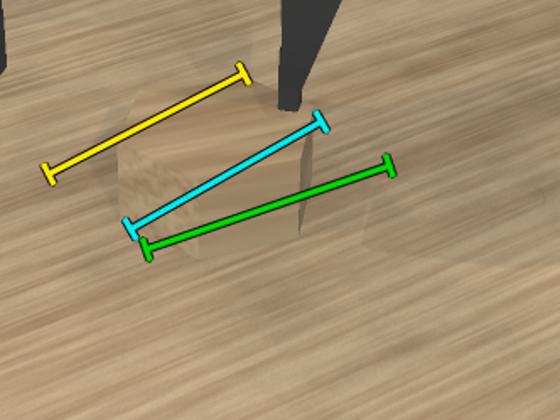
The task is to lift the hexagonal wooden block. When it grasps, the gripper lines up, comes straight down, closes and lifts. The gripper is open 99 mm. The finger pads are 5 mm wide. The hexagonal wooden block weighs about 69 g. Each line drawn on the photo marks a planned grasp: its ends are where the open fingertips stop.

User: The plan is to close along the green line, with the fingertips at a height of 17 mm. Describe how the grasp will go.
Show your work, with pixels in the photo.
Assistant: Open fingertips: (146, 249) and (389, 165)
Way in: clear.
The fingers overlap it by 16 mm from their tips.
They meet a corner or a slope.
That's too steep for friction to hold.
Answer: It slips out as the fingers close.
